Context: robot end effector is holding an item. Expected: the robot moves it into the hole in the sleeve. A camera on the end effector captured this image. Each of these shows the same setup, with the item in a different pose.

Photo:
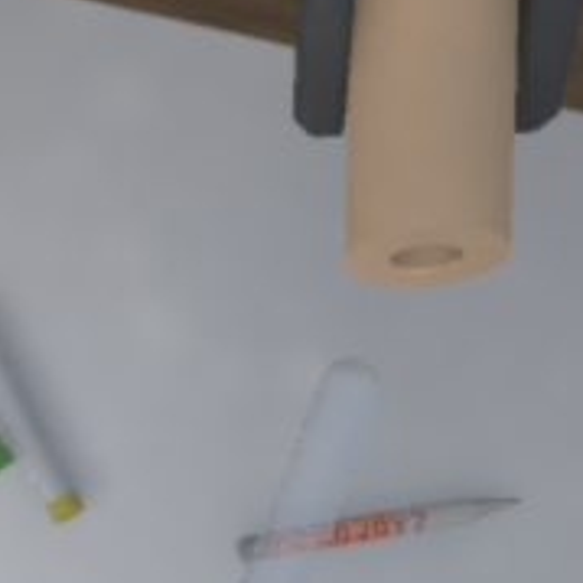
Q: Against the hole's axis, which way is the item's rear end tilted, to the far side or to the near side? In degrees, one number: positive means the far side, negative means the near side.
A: -7
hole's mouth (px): (426, 259)
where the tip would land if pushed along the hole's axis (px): (363, 259)

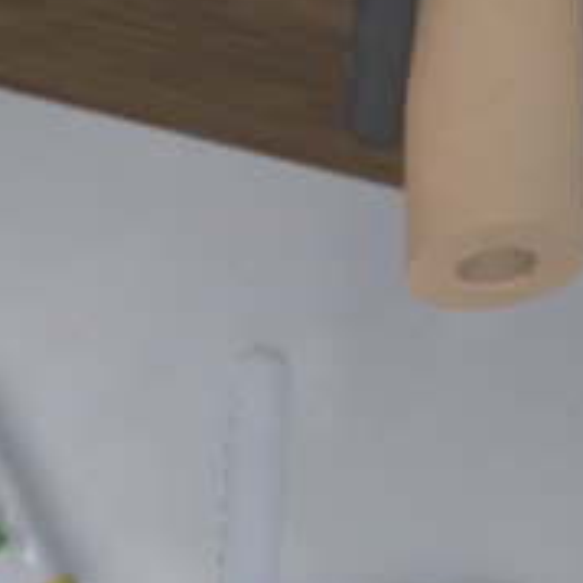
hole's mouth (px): (496, 269)
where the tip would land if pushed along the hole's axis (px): (263, 322)

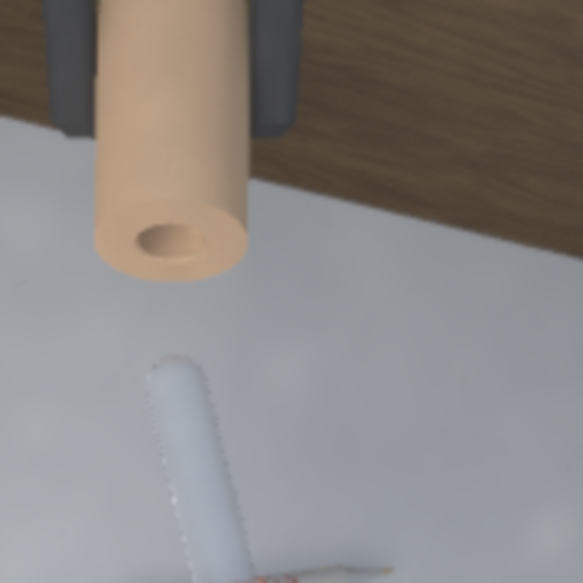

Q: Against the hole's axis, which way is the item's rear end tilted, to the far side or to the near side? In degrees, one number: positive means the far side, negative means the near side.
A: -1
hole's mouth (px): (170, 244)
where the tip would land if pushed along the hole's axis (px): (170, 250)

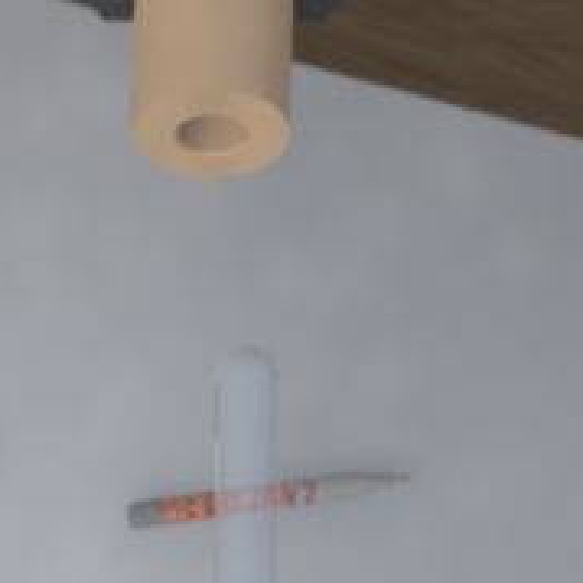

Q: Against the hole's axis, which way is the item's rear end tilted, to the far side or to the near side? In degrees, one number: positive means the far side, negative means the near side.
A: -5
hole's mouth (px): (210, 136)
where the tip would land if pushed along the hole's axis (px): (252, 146)

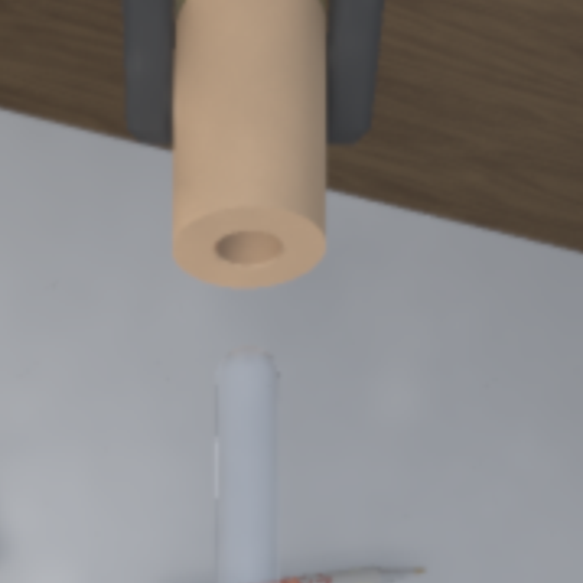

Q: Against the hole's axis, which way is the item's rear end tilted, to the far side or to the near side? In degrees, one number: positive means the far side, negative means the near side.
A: 0
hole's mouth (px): (248, 250)
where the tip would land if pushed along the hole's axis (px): (248, 250)

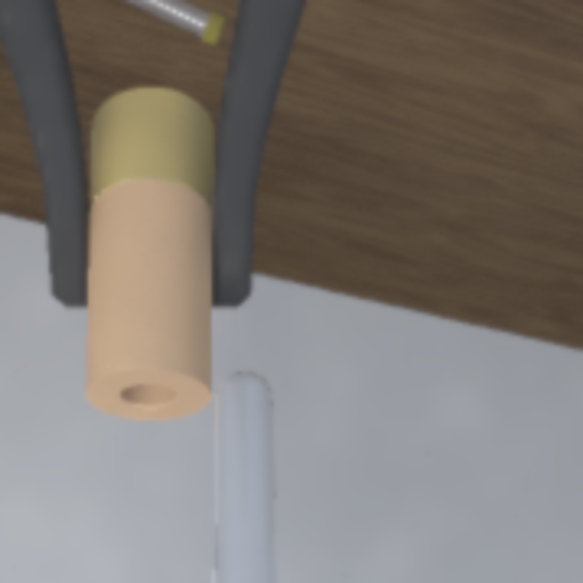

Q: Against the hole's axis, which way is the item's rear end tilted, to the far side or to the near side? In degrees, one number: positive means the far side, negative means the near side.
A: -12
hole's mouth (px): (148, 396)
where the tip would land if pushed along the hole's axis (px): (244, 344)

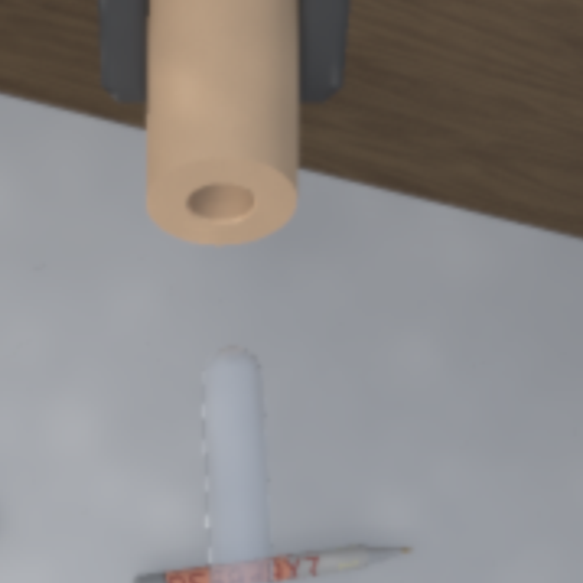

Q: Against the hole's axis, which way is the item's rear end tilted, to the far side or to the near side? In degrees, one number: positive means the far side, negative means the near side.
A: 0
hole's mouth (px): (221, 204)
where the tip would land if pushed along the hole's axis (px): (232, 200)

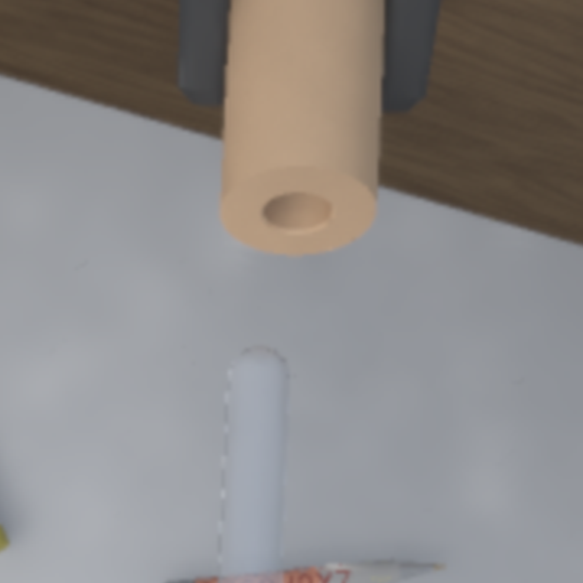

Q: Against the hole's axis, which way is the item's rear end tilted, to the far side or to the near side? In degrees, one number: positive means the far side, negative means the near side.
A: 0
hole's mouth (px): (297, 214)
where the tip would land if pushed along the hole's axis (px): (266, 221)
